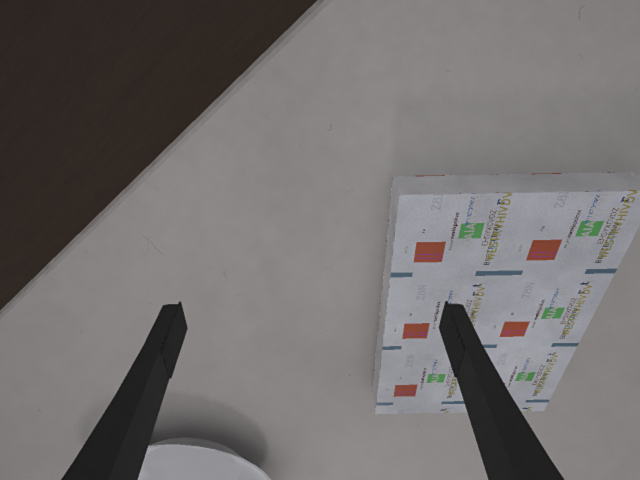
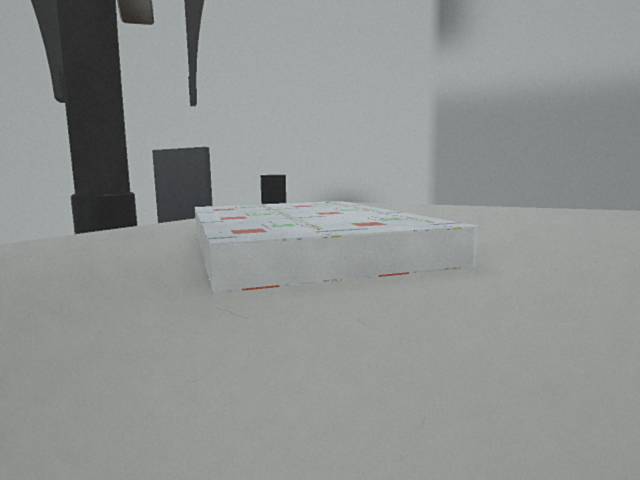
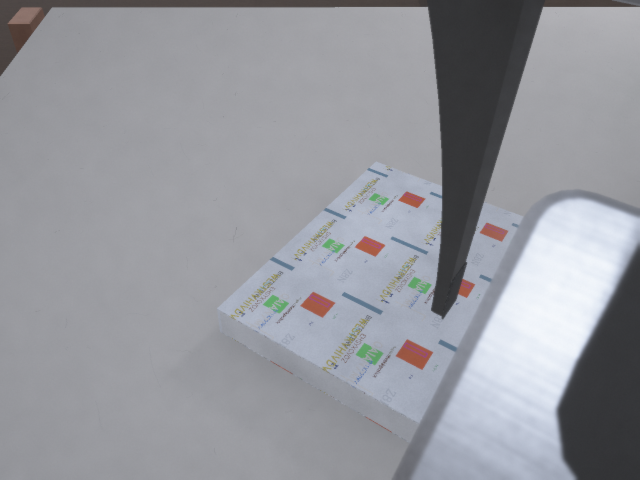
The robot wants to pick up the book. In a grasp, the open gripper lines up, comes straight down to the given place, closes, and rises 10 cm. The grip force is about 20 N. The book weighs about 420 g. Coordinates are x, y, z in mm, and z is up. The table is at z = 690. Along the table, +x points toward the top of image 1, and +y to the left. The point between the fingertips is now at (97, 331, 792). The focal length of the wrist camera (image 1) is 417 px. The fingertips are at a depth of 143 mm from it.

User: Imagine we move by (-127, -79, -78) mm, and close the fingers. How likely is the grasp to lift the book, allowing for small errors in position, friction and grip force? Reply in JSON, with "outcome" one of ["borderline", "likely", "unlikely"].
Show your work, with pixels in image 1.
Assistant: Open fingertips: (367, 364) and (498, 363)
Their height above the table: 24 mm
Way in: clear.
Between the pads: nothing. They close 3 mm short of it.
Answer: {"outcome": "unlikely"}

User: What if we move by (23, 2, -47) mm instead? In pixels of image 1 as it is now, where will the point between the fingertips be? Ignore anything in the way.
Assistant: (308, 189)

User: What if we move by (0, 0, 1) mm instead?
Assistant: (313, 316)

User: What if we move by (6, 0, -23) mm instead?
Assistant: (313, 258)
